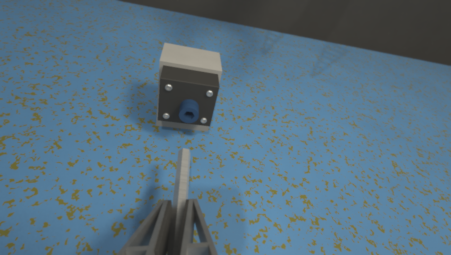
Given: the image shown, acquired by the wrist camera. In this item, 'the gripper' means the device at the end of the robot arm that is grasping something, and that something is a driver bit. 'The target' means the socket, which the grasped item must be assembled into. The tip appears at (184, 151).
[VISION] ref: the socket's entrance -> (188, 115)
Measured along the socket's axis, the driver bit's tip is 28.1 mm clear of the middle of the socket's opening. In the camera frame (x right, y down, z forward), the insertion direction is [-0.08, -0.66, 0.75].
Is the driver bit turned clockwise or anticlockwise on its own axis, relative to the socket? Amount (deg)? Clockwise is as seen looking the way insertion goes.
Can't tell exactly from this view: probably between 25° clockwise and 3° anticlockwise. I'd look again from closer, or from another side.
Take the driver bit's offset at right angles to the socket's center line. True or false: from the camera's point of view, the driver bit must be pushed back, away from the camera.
False
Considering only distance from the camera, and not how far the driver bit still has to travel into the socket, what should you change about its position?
Move it closer to the camera
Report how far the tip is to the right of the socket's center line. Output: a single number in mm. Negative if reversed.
-1.4
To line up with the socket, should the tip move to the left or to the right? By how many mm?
right, 1.4 mm
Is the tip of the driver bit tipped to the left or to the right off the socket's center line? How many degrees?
right, 1°
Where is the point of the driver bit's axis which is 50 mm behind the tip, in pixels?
(176, 245)
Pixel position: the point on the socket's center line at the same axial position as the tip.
(187, 147)
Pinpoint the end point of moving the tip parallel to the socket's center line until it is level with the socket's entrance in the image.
(186, 119)
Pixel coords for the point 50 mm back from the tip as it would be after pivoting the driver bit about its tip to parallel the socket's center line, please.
(178, 243)
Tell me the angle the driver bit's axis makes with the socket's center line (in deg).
2°
